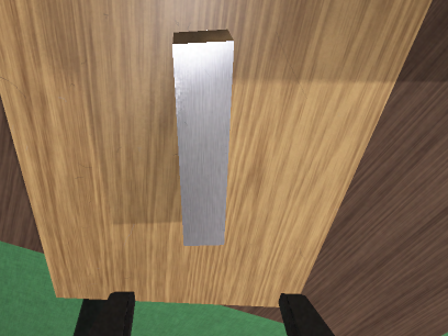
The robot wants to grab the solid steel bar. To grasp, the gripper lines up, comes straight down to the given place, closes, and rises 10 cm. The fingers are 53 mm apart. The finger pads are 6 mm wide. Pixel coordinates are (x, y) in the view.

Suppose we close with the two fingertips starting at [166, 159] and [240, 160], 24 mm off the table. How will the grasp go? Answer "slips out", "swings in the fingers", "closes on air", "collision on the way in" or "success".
success
